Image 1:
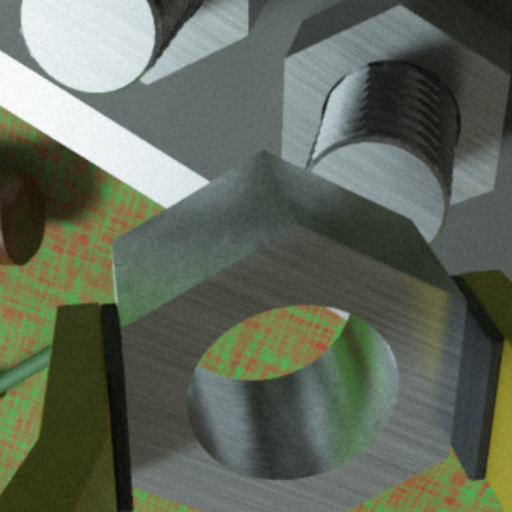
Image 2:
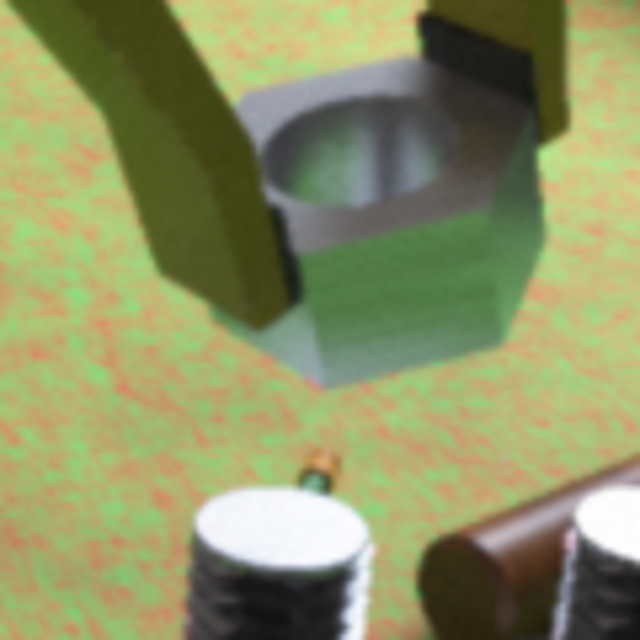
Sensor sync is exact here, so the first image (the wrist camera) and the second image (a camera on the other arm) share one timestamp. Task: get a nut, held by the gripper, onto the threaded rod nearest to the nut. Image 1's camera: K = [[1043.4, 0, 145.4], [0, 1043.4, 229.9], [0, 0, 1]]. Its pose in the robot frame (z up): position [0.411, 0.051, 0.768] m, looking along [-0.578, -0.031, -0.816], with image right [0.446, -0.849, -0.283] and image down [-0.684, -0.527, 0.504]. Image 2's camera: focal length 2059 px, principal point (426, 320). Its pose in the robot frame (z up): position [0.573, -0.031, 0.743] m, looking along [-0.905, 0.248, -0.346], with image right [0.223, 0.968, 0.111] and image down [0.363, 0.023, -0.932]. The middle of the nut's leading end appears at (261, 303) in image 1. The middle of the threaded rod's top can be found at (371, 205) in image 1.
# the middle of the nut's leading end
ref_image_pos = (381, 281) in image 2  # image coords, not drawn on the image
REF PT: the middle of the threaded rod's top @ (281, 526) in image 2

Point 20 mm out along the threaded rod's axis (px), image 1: (356, 274)
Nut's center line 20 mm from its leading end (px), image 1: (292, 394)
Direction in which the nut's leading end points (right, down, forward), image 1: [-0.08, -0.46, 0.88]
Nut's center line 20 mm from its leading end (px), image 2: (358, 150)
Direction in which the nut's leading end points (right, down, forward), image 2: [0.12, 0.79, 0.60]
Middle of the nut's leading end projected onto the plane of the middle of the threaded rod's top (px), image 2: (355, 513)
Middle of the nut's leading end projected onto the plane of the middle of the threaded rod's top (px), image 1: (301, 186)

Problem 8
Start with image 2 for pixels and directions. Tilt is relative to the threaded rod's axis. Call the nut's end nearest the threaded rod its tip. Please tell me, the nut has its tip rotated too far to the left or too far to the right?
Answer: Too far to the right.

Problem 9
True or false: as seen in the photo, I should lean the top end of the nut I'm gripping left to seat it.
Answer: False

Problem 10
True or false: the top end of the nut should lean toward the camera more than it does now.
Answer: False

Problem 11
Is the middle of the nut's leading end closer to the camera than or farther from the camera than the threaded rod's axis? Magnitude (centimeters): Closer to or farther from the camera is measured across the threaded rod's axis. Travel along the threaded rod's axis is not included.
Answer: Farther, 0.60 cm
